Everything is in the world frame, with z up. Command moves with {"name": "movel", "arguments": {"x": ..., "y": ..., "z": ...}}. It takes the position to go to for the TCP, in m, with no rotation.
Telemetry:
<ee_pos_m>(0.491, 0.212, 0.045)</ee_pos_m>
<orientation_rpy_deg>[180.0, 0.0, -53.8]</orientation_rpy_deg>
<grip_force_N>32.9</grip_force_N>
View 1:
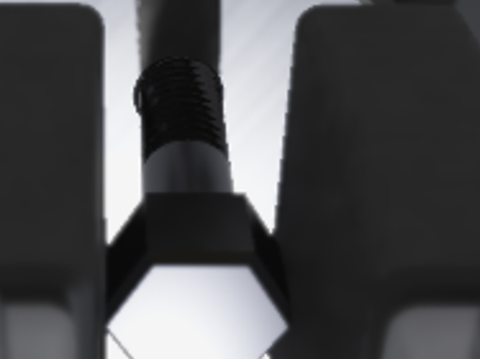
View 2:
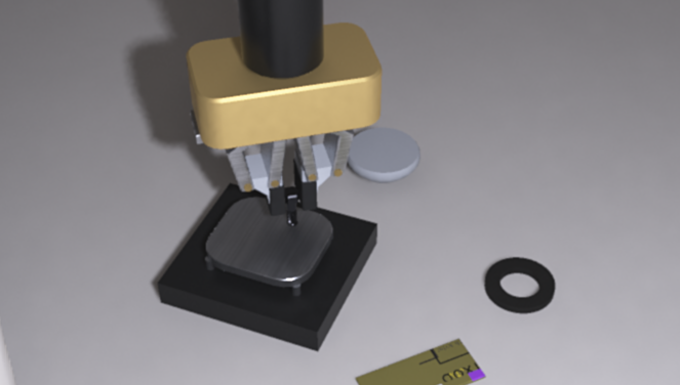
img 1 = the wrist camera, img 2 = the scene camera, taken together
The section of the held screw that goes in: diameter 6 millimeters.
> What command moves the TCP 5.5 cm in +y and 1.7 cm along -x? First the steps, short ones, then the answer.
Now at (0.491, 0.212, 0.045)
Move by (-0.017, 0.055, 0.000)
x: 0.491 - 0.017 = 0.474
y: 0.212 + 0.055 = 0.267
z: 0.045 + 0.000 = 0.045
=> {"name": "movel", "arguments": {"x": 0.474, "y": 0.267, "z": 0.045}}

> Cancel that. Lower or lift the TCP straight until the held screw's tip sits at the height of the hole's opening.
{"name": "movel", "arguments": {"x": 0.491, "y": 0.212, "z": 0.045}}
